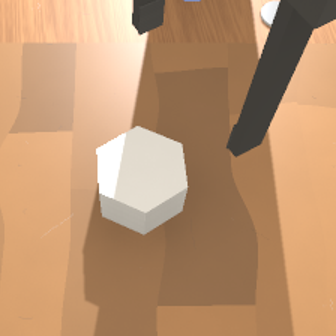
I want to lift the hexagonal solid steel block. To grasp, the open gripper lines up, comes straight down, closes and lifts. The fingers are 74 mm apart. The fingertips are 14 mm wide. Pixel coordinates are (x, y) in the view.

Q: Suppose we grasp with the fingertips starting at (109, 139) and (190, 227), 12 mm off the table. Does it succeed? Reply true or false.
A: true
